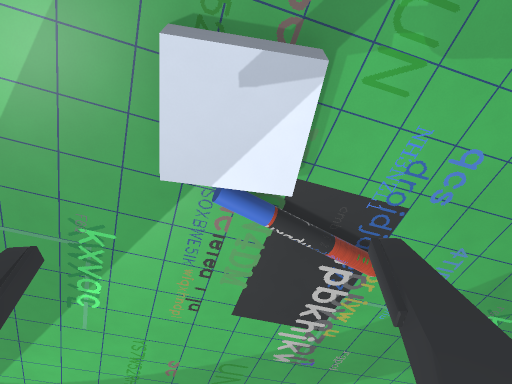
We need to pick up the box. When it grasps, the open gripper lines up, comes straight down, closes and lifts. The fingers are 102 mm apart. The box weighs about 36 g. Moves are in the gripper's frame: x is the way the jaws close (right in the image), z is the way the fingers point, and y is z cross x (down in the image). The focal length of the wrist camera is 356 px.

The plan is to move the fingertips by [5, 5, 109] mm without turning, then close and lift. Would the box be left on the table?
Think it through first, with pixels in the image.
Open fingertips: [147, 118] and [327, 113]
Their height above the table: 11 mm
Way in: clear.
The fingers overlap it by 10 mm from their tips.
Width at the pads: 83 mm
Once gripped, the pads press on it about 10° from head-on.
Weight: about 36 g
Center of mass: [236, 118], 1 mm horizontally from the middle of where it's gripped
The pads can hold that.
Answer: No
